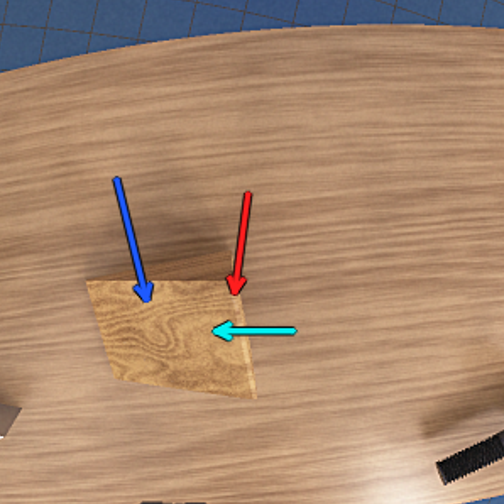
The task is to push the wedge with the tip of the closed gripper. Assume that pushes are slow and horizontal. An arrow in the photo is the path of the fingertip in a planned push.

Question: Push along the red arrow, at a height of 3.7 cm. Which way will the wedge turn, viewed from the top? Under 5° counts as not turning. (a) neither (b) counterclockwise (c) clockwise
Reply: c

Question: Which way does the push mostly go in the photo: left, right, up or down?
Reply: down

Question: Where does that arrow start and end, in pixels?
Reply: From [248, 194] to [234, 292]
